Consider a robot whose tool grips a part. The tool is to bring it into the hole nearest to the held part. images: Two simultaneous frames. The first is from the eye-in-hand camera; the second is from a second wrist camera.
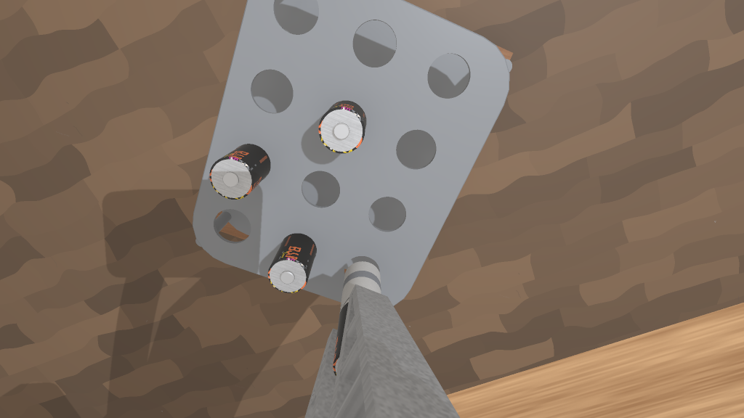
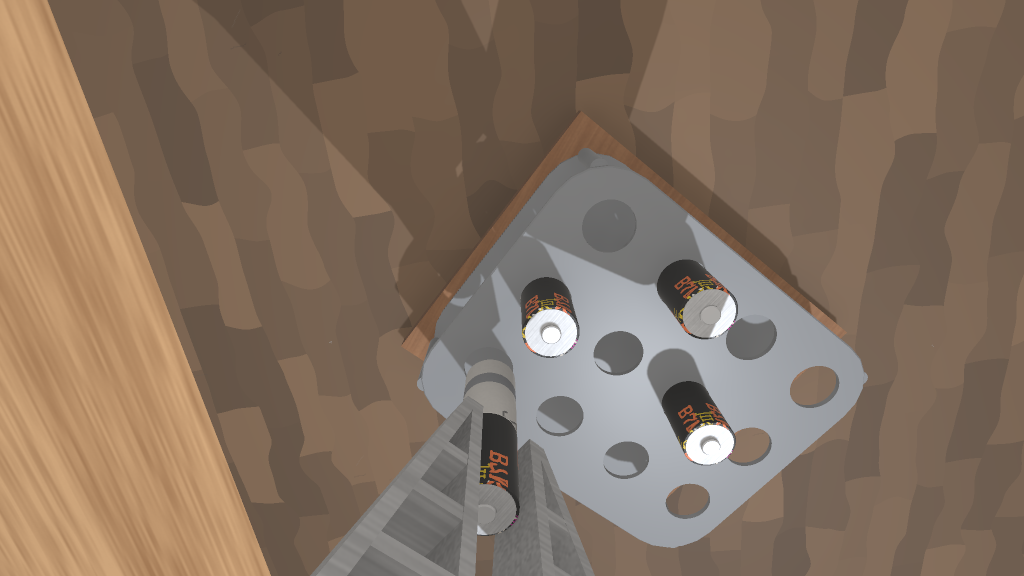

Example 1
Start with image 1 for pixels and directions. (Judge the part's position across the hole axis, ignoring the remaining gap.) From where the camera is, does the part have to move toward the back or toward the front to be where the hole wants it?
back
